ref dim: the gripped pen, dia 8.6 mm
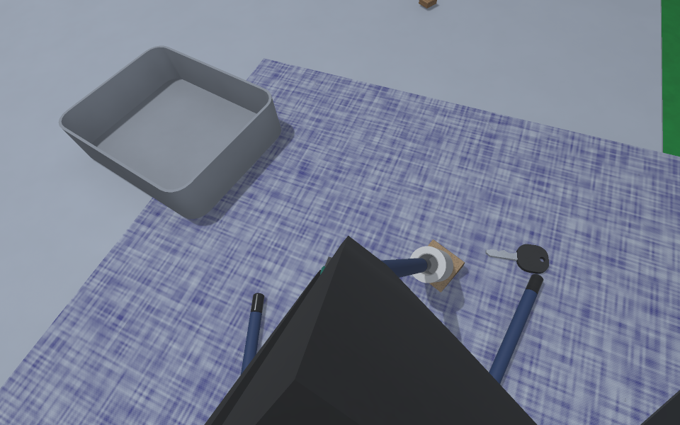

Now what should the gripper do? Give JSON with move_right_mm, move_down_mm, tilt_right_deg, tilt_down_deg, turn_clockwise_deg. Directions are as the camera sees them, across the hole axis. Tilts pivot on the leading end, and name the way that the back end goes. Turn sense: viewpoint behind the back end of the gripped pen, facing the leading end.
{"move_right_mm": -0.5, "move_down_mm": -0.3, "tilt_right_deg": 1, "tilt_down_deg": -3, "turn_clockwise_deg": 0}
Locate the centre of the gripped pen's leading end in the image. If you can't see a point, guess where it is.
(424, 264)
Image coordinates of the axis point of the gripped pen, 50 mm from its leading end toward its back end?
(405, 267)
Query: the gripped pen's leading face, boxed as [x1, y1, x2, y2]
[419, 259, 429, 269]
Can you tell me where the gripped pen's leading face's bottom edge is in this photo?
(424, 269)
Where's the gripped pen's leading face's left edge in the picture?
(419, 264)
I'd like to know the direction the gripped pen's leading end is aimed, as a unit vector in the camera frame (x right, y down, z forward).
[0.40, 0.10, 0.91]
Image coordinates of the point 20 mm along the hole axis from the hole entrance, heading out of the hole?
(421, 263)
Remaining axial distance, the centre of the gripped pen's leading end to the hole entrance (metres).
Unclear when looking along the axis: about 0.0010 to 0.0270 m. A side view would help.
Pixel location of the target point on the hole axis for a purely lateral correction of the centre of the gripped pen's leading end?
(423, 264)
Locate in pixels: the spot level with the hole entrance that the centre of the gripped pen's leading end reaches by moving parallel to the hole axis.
(428, 264)
